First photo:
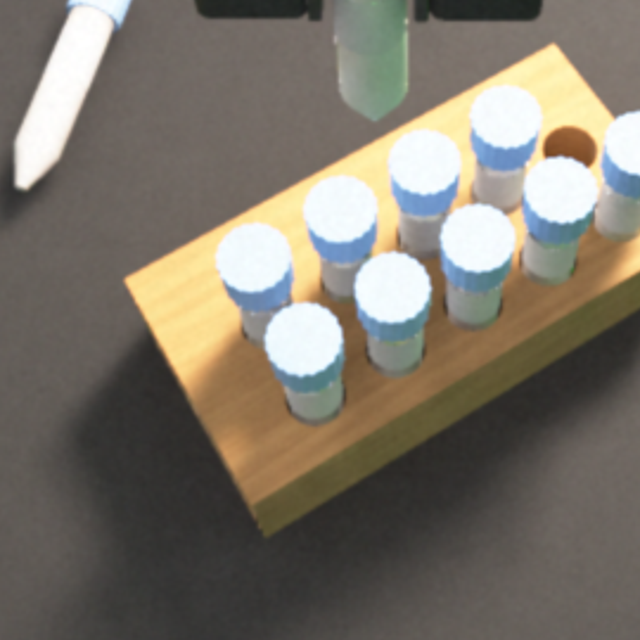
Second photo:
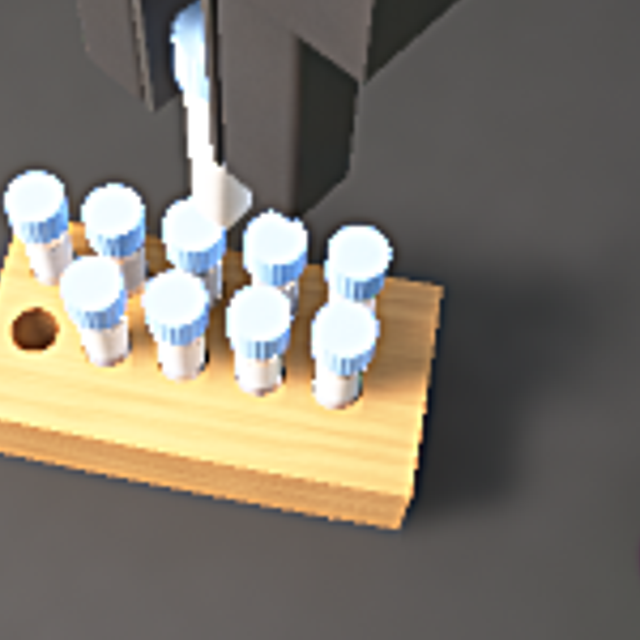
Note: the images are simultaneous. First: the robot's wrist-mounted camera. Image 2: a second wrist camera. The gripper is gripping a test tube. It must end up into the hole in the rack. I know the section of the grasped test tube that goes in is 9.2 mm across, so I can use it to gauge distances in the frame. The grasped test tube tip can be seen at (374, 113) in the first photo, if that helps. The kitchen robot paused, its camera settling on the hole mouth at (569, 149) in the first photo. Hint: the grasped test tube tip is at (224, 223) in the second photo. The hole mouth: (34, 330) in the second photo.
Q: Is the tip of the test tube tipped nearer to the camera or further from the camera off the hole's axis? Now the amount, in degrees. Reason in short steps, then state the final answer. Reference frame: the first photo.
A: If it were straight, the test tube would be seen about 29° from end-on
It's seen about 28° from end-on
Its back end leans 29 - 28 = 1° nearer to the camera, so its tip points further from the camera
=> 1° further
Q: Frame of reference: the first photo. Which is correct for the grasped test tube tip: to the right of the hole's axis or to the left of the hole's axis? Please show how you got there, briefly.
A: Tip at (374, 113), hole at (569, 149)
Gap along the axis ≈ 55.1 mm
Pushed straight in, it lands at (384, 267)
Its miss has a component of 175.8 px to the left
Scale that way ≈ 5.6 px/mm
Offset = 175.8 / 5.6 = 31.4 mm
=> Left
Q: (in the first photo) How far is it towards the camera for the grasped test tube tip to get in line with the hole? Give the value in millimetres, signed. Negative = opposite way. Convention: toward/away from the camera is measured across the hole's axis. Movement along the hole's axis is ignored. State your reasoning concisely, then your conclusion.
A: The first photo: tip at (374, 113), hole at (569, 149)
The second photo: tip at (224, 223), hole at (34, 330)
Let g be the gap along the axis, d the offset away from the first photo's camera, and s the offset to the right in the first photo
s ≈ -31.4 mm
In the first photo it looks -0.1 mm out along the axis: 0.47 g + 0.87 d + 0.11 s = -0.1
In the second photo it looks 5.0 mm out along the axis: 0.45 g - 0.28 d + 0.85 s = 5.0
Solving: g = 54.5 mm, d = -25.6 mm
=> -25.6
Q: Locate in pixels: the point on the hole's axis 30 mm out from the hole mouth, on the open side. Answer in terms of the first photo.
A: (586, 64)
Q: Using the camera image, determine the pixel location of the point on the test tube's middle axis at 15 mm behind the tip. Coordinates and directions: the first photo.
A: (372, 59)
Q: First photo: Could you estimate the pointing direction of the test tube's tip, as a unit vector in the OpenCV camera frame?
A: [0.01, 0.47, 0.88]
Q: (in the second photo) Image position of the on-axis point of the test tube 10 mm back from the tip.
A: (222, 190)
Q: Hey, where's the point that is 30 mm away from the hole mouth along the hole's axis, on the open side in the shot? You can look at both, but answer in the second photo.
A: (8, 262)
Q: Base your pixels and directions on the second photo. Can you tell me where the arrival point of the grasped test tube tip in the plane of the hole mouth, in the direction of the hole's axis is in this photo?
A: (231, 358)
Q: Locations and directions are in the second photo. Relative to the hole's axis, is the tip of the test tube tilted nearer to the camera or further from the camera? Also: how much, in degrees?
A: 1° nearer
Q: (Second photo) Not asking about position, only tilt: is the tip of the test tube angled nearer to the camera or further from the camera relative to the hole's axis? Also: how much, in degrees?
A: 1° nearer
